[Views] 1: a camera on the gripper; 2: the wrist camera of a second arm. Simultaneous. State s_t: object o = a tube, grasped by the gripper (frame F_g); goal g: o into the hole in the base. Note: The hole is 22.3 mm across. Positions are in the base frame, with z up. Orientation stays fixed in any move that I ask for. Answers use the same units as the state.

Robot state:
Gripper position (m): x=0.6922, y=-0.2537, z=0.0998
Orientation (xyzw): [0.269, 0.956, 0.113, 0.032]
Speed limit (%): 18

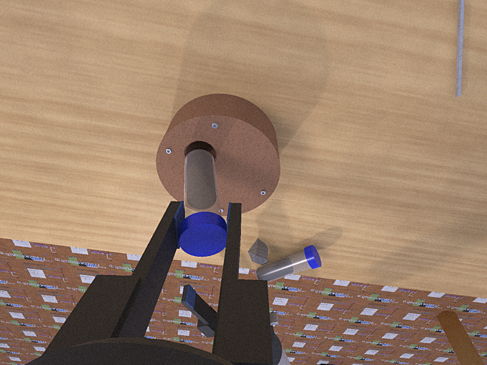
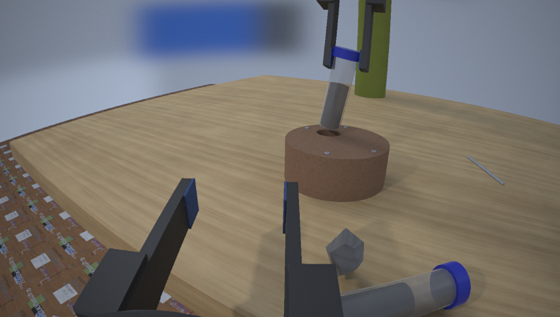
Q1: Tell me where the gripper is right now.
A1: x=0.6922, y=-0.2537, z=0.0998
